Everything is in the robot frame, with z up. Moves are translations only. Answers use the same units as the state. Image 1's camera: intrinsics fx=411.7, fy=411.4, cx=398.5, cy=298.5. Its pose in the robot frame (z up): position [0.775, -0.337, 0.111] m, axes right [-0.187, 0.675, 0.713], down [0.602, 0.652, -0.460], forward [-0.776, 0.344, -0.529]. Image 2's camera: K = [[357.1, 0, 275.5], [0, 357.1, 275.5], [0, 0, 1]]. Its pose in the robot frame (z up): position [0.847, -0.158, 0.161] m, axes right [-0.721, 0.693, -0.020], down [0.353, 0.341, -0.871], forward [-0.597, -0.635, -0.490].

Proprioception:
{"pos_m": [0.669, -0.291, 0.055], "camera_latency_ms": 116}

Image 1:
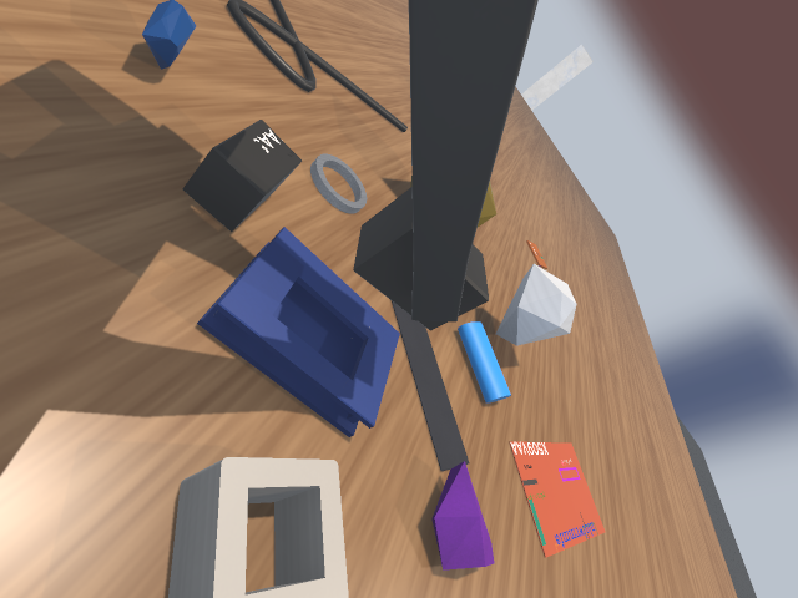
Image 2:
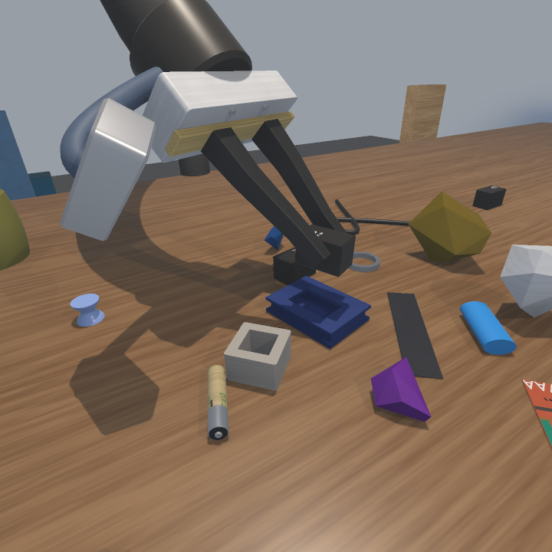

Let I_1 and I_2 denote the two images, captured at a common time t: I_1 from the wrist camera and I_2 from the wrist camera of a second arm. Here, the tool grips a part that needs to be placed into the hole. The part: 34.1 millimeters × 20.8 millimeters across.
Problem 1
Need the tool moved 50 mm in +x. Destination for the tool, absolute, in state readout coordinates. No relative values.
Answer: [0.719, -0.291, 0.055]
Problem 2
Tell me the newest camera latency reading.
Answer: 116 ms
